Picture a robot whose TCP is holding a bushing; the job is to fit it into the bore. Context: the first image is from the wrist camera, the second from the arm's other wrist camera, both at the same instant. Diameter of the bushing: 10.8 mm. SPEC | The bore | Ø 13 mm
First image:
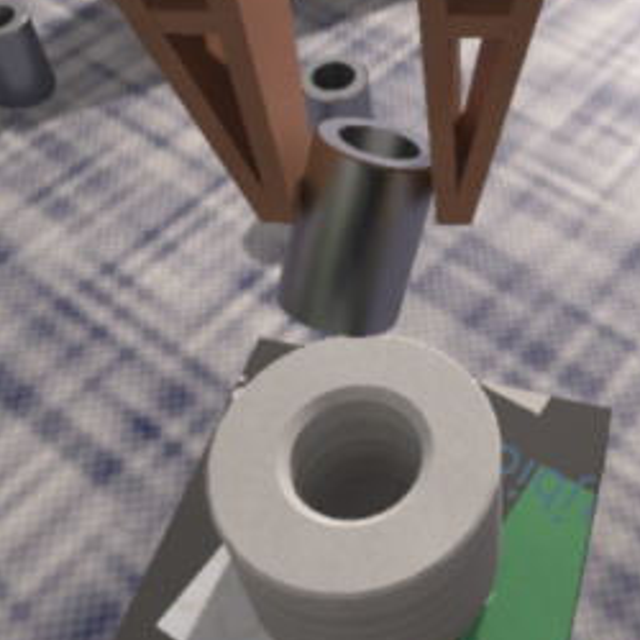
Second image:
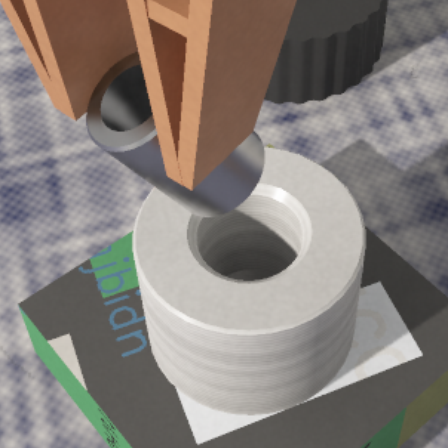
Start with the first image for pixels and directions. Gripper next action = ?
Swing the bushing's top 22° to the left and 21° toward the viewer, pivoting on its lower end. Move the bushing 1.1 mm to the left and 5.1 mm toward the viewer. Then push it straight in.
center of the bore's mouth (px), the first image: [354, 452]
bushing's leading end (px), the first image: [337, 303]
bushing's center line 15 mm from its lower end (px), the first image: [378, 148]
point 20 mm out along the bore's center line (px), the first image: [329, 330]
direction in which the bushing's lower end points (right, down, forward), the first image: [-0.29, 0.89, 0.34]
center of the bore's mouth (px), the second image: [249, 230]
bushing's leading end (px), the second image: [219, 169]
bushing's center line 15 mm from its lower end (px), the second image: [135, 100]
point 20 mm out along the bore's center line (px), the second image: [246, 117]
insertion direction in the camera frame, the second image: [-0.02, 0.68, 0.74]
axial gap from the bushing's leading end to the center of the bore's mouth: 16.7 mm
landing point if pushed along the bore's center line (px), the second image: [224, 260]
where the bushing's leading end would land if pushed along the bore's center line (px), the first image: [357, 405]
